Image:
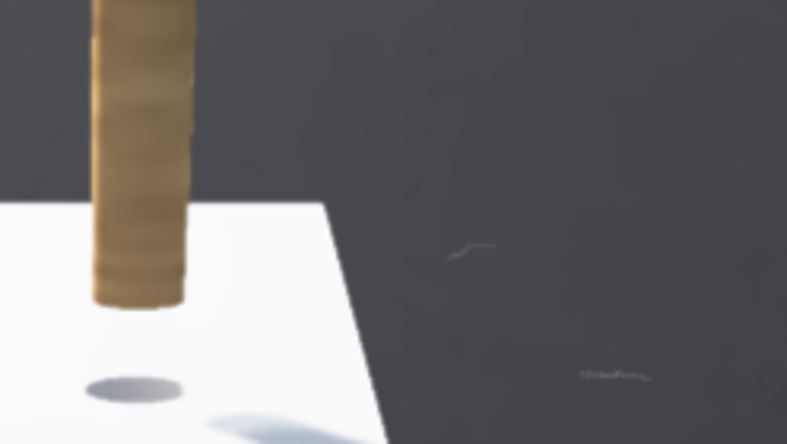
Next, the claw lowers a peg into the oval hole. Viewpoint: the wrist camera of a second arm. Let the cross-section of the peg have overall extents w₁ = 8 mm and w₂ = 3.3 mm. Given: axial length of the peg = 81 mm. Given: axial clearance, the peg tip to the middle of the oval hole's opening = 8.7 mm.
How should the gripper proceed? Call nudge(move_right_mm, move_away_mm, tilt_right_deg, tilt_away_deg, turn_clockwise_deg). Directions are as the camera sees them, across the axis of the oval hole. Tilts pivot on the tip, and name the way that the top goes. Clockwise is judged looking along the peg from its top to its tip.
nudge(0.0, -0.2, 0, 0, 0)
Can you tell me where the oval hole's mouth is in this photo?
(136, 389)
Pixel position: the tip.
(138, 300)
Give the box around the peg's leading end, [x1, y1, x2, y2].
[92, 290, 184, 310]
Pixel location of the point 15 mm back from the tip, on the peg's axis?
(141, 140)
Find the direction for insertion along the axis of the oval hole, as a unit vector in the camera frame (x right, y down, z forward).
[-0.01, 0.91, 0.42]
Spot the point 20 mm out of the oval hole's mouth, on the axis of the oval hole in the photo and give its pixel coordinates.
(140, 183)
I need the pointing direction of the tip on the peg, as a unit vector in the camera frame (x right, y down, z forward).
[-0.01, 0.91, 0.42]
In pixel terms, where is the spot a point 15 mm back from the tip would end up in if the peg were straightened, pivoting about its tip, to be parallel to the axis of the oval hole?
(141, 140)
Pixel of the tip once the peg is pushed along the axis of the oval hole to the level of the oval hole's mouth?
(136, 388)
